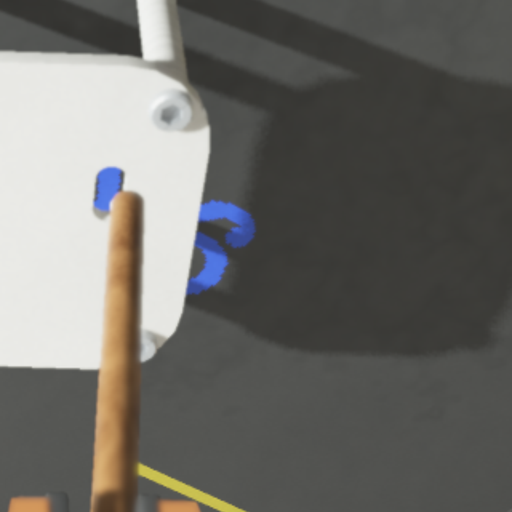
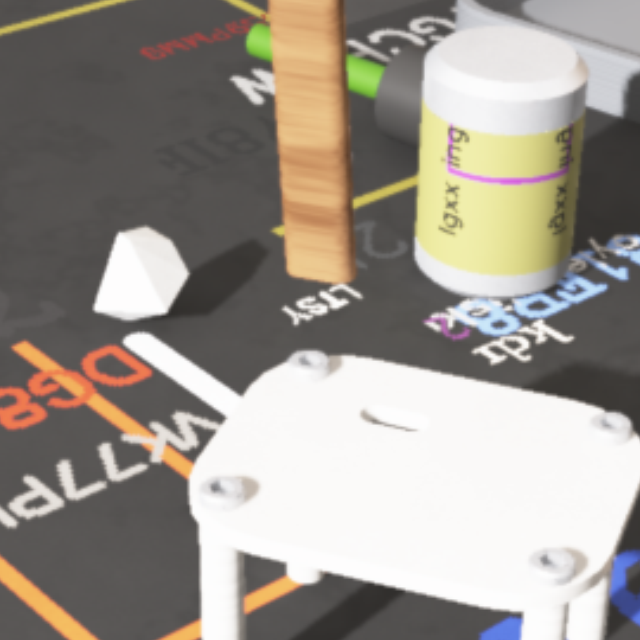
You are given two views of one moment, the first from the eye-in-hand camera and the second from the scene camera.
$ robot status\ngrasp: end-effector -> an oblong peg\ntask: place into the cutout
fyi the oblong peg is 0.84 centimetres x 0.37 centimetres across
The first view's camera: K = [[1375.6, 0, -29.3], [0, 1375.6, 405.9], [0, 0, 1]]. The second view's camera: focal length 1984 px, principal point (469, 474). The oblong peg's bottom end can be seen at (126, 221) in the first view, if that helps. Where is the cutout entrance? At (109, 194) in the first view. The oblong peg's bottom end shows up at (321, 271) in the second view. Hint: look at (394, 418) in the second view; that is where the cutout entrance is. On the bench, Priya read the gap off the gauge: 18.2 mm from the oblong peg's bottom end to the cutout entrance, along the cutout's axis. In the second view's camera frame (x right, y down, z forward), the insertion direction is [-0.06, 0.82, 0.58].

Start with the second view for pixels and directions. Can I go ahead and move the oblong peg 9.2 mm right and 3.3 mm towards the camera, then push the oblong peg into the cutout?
Not yet. Tilt the oblong peg's tail end 3.4 deg right and 3.6 deg away from the camera, pivoting on its tip. Then make that move, and guide it straight in.
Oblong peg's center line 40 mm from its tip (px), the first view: (115, 470)
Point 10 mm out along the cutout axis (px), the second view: (397, 348)
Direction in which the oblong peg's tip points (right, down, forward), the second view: [0.00, 0.78, 0.63]
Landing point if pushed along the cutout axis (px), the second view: (319, 401)
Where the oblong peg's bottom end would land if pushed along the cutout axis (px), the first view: (118, 130)
